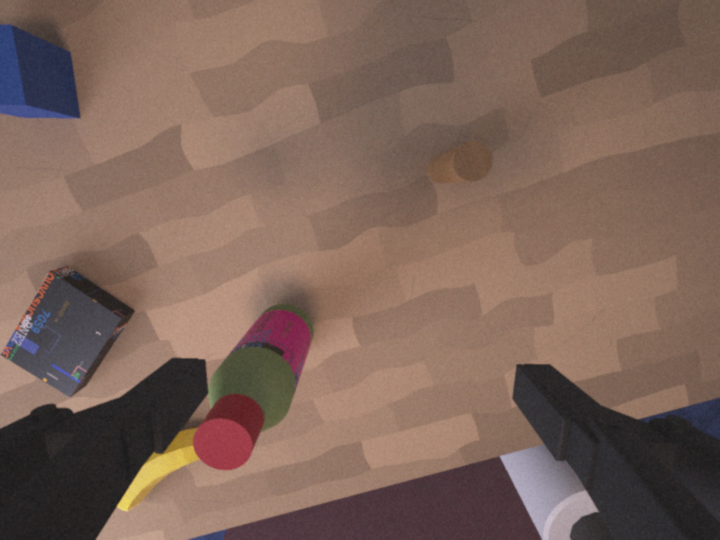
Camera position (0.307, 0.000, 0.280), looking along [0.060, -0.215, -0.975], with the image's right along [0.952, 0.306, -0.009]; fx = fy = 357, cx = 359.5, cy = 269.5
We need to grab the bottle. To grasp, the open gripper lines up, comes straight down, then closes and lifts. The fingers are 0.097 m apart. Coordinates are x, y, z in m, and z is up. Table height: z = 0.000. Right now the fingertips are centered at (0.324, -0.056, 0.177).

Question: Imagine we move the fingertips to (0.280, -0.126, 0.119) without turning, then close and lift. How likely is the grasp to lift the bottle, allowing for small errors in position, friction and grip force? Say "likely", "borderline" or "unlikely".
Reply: likely
